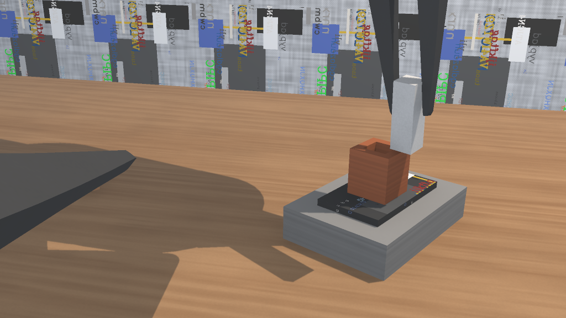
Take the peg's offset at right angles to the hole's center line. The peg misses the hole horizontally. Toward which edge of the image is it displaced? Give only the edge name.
right

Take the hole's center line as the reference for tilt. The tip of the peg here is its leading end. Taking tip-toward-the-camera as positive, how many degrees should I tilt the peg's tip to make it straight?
5 degrees

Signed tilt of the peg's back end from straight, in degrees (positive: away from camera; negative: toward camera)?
-5°

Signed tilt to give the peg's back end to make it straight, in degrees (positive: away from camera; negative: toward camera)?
+5°

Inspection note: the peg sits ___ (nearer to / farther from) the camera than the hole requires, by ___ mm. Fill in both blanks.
Nearer to, 2.5 mm

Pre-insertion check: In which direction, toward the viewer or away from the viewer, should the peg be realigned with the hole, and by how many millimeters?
Away from the viewer, 2.5 mm

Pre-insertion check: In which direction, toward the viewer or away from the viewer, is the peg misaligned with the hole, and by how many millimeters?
Toward the viewer, 2.5 mm

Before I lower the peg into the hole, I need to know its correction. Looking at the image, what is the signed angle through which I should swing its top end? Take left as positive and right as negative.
-2°

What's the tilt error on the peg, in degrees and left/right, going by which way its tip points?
2° right
